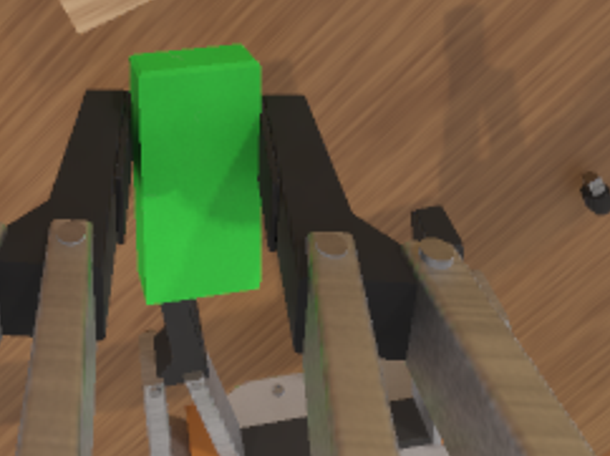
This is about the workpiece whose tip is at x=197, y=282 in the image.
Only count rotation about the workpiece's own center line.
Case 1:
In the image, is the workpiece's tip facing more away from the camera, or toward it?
away
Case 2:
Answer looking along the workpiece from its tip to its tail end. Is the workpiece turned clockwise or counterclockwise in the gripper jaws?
clockwise
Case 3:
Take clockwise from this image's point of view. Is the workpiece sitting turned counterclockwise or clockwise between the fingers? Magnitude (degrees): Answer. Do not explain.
14° counterclockwise
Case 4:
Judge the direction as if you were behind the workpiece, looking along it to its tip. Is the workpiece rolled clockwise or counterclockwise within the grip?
counterclockwise
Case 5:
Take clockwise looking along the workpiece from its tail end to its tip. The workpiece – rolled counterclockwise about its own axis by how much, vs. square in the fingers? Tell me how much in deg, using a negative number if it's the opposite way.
+14
